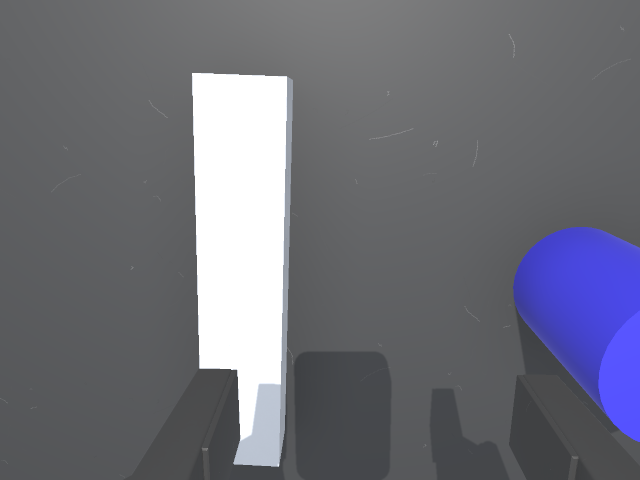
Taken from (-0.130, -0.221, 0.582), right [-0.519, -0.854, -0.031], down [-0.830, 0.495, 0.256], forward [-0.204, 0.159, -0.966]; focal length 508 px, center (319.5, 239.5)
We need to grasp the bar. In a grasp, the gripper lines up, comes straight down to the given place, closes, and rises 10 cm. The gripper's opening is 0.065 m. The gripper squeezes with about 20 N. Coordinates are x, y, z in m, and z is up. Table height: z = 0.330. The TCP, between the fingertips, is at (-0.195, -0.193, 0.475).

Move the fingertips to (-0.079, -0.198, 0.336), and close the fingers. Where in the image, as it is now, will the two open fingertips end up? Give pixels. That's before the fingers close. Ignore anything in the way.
(164, 33) and (307, 32)

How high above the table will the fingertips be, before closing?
0.006 m

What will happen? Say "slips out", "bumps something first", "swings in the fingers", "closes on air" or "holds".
closes on air
